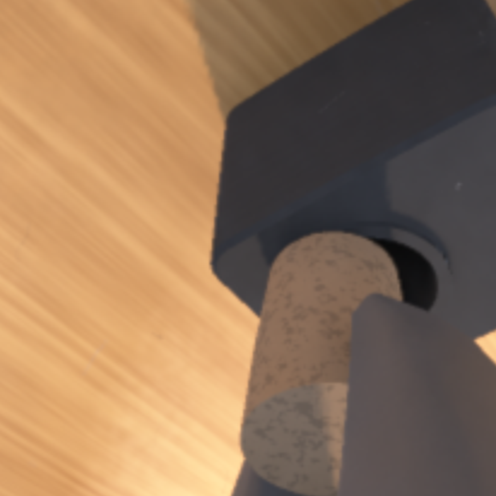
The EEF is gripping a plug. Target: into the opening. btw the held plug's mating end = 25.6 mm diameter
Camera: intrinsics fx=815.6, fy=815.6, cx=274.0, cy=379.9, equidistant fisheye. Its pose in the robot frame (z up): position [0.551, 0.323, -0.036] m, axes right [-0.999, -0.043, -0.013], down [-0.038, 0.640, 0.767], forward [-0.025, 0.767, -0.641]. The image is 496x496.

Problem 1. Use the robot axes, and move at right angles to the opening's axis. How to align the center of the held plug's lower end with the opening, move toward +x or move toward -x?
-x
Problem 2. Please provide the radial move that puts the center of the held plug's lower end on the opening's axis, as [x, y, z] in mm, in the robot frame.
[-6.7, 3.4, 0.0]
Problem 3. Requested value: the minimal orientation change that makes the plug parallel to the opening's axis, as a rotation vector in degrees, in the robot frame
[-2, -3, 0]
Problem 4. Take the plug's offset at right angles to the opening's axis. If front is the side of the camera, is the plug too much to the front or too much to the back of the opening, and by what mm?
Too much to the front, 4 mm.
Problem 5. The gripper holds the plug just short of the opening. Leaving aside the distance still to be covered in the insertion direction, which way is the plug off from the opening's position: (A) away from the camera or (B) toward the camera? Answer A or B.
B
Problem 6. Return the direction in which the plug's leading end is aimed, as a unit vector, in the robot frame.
[-0.04, 0.04, -1.00]
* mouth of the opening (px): (367, 292)
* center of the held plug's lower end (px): (333, 283)
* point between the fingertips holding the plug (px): (339, 379)
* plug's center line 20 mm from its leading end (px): (332, 365)
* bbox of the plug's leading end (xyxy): [269, 232, 397, 329]
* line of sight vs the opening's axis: 44°
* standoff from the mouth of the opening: 2 mm
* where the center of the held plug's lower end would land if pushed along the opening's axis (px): (333, 276)
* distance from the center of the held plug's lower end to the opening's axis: 7 mm
